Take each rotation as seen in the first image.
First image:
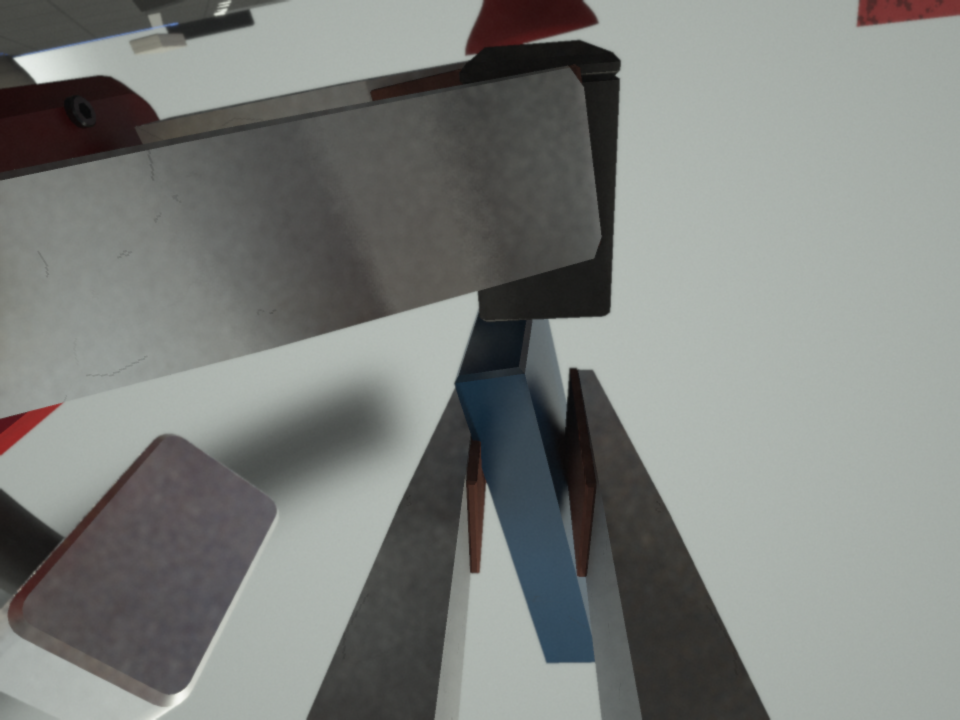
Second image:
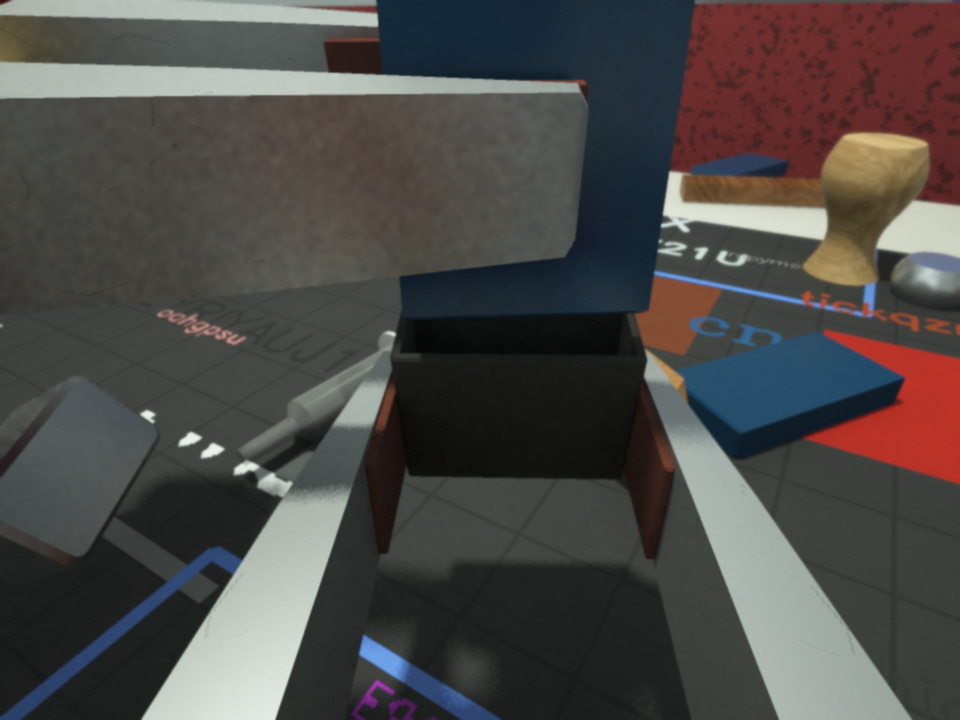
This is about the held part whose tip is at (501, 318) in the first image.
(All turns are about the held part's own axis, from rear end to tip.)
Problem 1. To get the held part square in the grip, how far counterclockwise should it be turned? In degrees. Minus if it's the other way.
5

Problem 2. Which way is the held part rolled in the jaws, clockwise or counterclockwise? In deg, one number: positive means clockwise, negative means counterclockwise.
5
